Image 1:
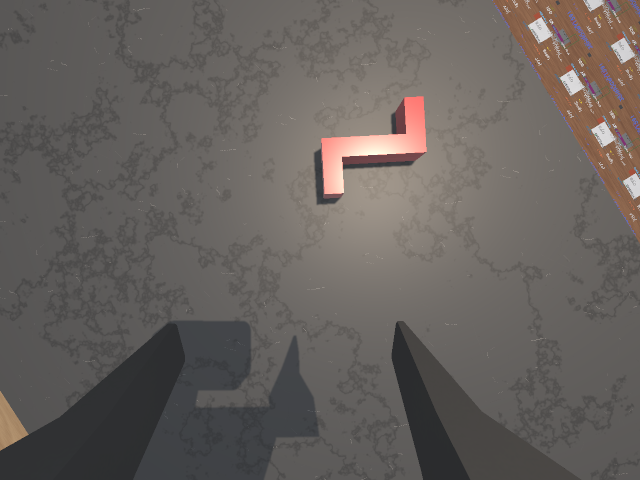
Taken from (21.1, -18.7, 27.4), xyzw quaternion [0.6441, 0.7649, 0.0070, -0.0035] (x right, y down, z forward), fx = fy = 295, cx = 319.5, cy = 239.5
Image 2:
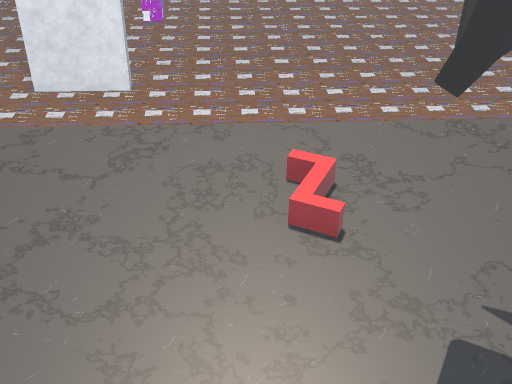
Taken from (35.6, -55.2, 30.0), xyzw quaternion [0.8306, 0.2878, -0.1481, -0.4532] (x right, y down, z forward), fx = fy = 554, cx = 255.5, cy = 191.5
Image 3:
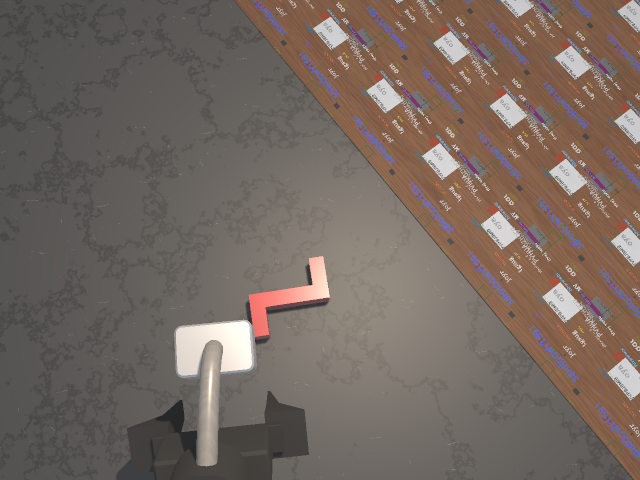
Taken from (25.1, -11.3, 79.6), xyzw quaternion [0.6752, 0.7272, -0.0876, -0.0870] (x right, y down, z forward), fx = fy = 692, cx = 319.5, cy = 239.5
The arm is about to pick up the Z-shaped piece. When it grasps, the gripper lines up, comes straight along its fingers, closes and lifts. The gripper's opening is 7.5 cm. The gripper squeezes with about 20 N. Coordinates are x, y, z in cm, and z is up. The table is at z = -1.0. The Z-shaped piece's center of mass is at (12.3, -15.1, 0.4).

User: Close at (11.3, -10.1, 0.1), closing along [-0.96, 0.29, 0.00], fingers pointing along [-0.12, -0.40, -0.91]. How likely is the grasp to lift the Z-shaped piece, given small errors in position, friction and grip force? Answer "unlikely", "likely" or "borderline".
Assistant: unlikely
